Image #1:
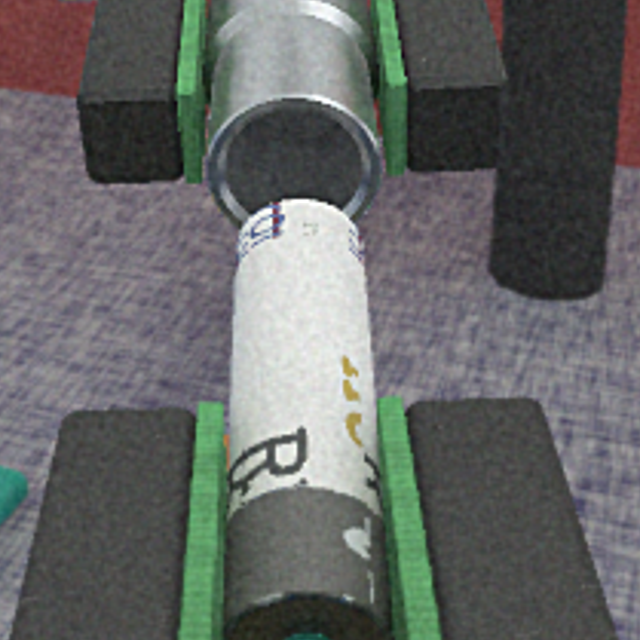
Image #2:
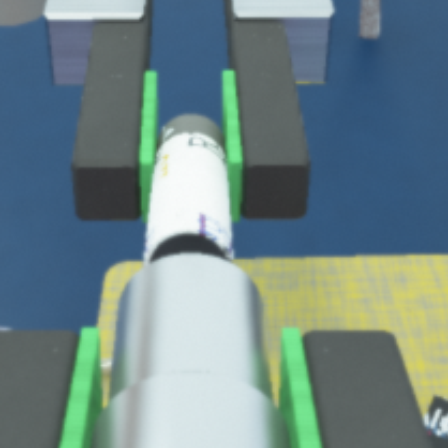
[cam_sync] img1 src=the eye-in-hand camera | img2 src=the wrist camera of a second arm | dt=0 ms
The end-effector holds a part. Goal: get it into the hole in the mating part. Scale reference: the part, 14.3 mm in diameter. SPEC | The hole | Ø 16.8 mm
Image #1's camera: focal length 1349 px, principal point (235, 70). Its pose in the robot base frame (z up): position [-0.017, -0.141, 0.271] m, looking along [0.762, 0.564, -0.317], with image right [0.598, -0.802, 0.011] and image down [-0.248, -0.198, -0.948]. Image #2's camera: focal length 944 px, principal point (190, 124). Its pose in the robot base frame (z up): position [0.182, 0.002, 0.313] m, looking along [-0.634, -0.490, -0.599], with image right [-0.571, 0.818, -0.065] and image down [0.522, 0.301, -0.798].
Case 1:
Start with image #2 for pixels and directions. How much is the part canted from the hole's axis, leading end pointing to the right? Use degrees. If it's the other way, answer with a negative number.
-0.6
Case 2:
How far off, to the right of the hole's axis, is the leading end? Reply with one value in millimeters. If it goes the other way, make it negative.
-0.4
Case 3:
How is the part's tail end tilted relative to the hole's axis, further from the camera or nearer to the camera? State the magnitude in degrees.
Further, 7.0 degrees
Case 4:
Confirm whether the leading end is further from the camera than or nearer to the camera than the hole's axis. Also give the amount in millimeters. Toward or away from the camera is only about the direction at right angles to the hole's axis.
Further, 2.0 mm
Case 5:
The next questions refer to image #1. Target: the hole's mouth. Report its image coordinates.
(293, 173)
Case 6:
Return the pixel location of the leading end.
(299, 246)
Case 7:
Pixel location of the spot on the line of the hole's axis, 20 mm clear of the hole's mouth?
(296, 269)
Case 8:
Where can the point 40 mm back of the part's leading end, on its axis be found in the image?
(305, 545)
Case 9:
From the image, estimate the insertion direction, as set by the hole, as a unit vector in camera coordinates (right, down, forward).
[0.02, -0.44, 0.90]
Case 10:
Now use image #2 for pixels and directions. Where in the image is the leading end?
(188, 268)
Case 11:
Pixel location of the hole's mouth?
(190, 311)
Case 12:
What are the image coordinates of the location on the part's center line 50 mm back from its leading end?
(191, 145)
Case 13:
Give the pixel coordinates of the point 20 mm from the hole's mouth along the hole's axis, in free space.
(190, 231)
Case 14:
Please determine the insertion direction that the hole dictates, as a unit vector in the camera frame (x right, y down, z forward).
[0.00, 0.48, -0.88]
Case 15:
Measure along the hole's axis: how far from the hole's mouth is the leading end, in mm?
12.7 mm
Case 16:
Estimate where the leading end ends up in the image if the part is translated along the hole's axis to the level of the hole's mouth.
(188, 322)
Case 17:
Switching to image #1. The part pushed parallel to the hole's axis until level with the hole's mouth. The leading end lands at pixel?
(297, 187)
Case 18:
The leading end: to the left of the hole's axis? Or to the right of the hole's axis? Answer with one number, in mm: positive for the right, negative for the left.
0.4
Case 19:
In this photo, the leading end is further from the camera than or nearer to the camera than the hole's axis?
Further
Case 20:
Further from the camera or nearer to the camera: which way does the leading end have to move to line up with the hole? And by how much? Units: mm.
Nearer, 2.0 mm
